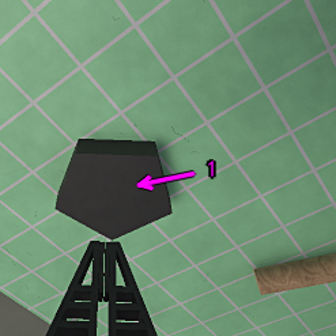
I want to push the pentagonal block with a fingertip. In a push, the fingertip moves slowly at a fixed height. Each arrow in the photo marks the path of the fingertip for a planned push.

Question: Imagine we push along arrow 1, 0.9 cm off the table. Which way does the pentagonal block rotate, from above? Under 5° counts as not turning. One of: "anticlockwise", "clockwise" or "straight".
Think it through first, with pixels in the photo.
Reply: The push goes from (192, 173) to (139, 184).
In the photo, it goes mostly left.
The center of mass is at (114, 188).
The push's line passes through the center of mass.
Pushing left, through the center of mass, slides it with almost no turn.
Answer: straight
